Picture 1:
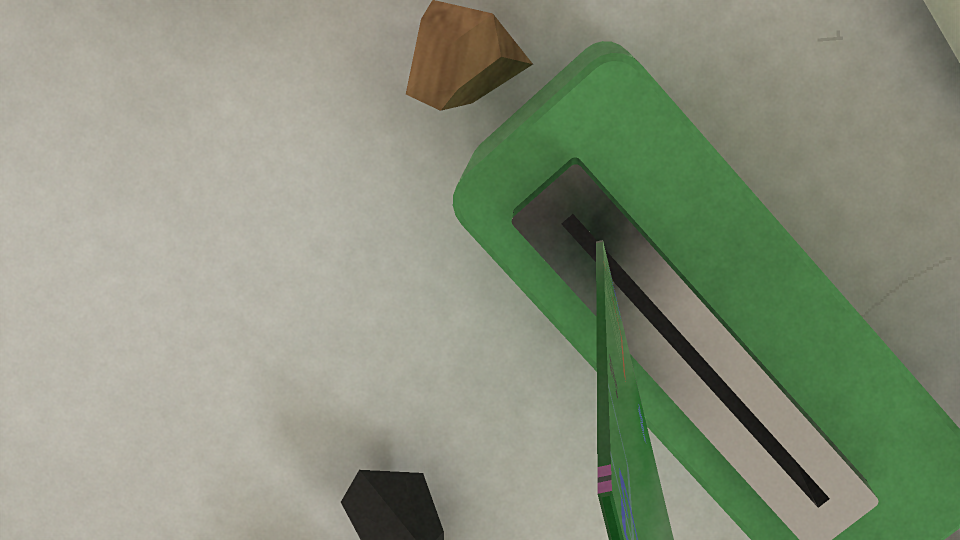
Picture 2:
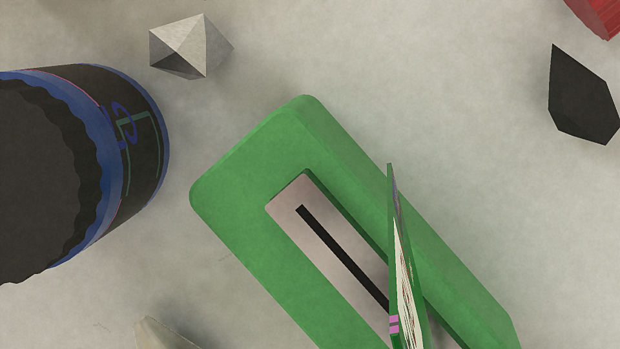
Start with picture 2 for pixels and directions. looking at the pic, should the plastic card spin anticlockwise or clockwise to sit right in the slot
anticlockwise
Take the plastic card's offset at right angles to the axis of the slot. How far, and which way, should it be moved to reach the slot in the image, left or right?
7.8 mm left
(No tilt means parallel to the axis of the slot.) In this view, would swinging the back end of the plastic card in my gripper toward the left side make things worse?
No
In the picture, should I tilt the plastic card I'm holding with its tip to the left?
No
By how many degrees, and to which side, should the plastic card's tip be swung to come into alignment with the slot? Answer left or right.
1.6 degrees, right
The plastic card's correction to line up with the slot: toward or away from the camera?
Away
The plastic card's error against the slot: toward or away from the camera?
Toward
